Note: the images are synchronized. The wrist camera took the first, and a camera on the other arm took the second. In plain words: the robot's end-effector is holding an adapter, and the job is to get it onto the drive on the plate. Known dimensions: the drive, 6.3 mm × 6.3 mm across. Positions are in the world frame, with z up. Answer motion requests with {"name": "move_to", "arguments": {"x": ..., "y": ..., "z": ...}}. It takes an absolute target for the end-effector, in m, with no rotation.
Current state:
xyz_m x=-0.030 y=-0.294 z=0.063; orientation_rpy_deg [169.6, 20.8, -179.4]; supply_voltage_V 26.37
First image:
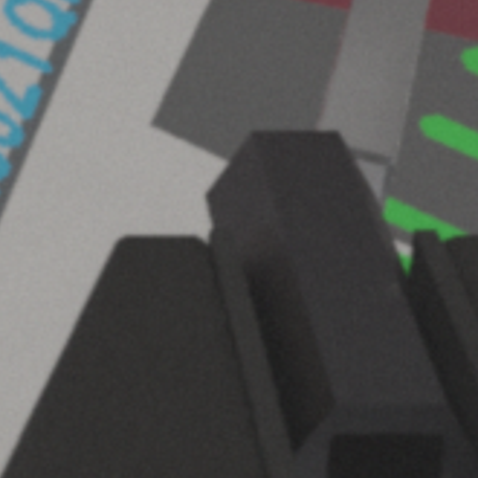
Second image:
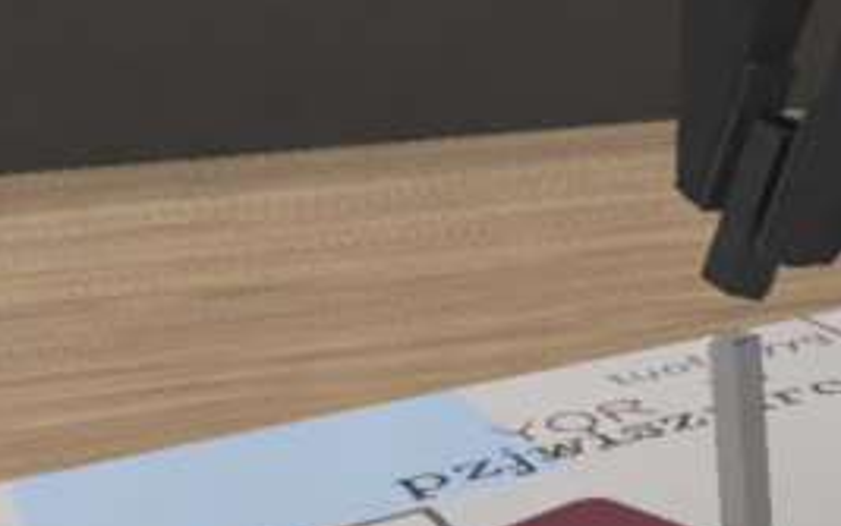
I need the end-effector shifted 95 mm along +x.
{"name": "move_to", "arguments": {"x": 0.065, "y": -0.294, "z": 0.063}}
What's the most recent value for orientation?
[169.6, 20.8, -179.4]
